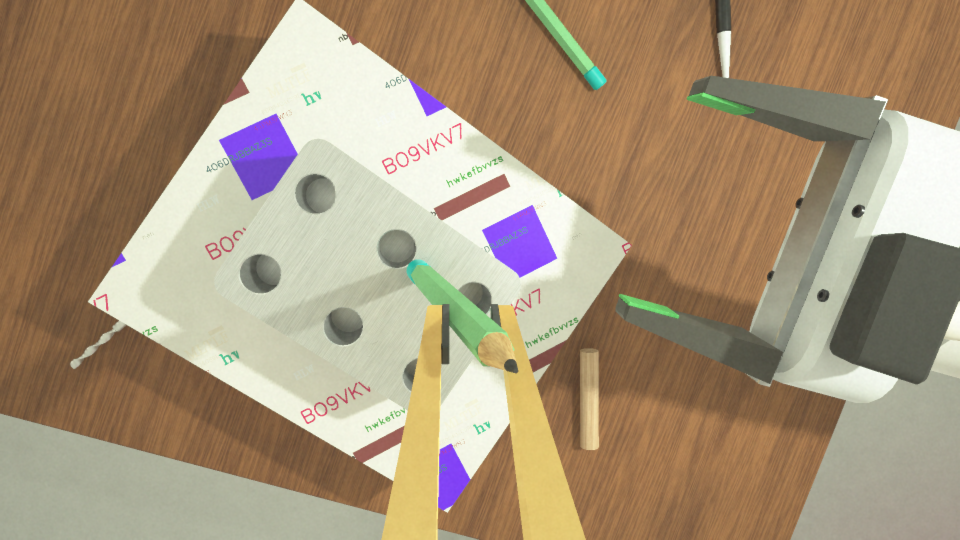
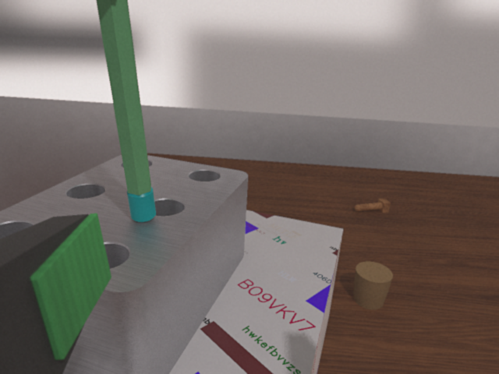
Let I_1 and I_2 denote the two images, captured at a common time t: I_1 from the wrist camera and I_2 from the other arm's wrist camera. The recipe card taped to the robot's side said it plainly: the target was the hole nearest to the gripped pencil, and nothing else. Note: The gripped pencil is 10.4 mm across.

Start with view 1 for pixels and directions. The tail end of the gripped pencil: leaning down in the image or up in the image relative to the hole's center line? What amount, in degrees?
4 degrees down

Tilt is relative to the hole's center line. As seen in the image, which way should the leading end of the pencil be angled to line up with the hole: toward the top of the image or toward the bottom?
bottom

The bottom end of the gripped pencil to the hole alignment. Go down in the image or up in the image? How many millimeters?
9.7 mm up

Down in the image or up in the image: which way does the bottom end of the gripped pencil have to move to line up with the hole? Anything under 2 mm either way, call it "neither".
up

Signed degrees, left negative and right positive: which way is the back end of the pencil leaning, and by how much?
+7°

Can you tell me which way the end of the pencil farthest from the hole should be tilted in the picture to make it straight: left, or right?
Left

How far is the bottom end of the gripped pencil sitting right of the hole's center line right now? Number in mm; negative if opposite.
+9.2

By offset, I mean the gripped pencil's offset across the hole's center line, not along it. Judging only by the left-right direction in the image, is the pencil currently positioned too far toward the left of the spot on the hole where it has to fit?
No
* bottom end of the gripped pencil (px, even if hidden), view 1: (417, 270)
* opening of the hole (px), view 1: (396, 249)
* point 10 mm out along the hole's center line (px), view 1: (396, 250)
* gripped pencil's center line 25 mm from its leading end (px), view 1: (427, 280)
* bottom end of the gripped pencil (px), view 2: (143, 216)
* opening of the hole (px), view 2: (165, 206)
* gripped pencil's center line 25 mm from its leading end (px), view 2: (136, 164)
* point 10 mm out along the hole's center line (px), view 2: (164, 186)
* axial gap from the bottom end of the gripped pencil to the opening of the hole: 0.7 mm
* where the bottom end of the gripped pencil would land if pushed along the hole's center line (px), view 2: (143, 217)
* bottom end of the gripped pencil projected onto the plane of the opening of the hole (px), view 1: (417, 270)
